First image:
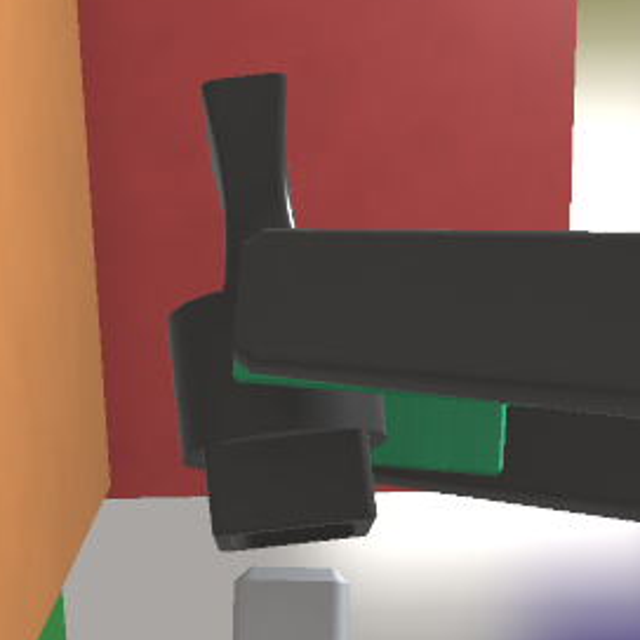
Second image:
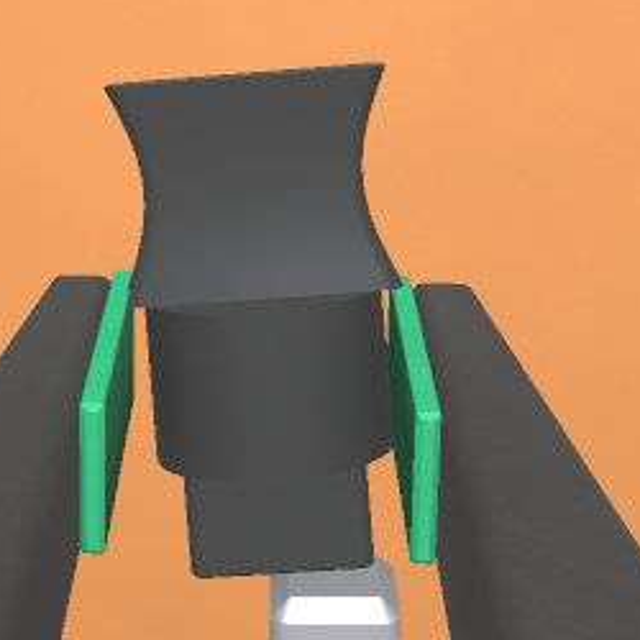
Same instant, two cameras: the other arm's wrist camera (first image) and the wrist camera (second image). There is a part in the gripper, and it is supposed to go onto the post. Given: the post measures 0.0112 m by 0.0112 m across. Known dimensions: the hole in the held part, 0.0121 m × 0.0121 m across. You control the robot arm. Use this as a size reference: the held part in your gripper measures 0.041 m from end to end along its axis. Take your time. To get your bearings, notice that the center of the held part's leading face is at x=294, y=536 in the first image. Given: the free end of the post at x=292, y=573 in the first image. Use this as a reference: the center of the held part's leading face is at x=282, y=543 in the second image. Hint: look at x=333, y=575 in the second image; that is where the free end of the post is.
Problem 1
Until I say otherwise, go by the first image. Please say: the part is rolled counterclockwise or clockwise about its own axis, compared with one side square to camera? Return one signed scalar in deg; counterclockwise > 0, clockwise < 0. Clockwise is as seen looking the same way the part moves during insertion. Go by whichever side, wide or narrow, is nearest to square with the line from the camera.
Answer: 1

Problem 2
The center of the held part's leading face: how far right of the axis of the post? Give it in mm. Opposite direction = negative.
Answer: 0.2

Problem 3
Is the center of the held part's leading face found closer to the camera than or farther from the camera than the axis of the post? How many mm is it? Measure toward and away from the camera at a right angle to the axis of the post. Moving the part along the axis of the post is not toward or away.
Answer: 4.4 mm closer

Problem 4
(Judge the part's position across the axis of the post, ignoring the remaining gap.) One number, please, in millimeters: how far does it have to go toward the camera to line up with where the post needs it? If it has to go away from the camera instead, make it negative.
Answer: -4.4 mm

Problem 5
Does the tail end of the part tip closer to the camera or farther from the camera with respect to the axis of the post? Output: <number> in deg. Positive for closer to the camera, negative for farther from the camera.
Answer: 4

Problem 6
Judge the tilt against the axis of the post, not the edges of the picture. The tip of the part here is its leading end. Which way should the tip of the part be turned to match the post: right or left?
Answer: Left

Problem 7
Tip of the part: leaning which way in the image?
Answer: Right
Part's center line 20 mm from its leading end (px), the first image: x=271, y=335
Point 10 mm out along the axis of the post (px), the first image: x=294, y=475
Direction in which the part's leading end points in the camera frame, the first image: [0.11, 0.99, -0.11]
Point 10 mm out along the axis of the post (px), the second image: x=332, y=467
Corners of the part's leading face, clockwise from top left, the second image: x=200, y=521, x=366, y=510, x=375, y=569, x=190, y=580
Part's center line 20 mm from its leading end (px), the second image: x=264, y=317
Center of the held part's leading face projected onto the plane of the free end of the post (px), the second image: x=283, y=575
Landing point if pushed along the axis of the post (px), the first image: x=294, y=566
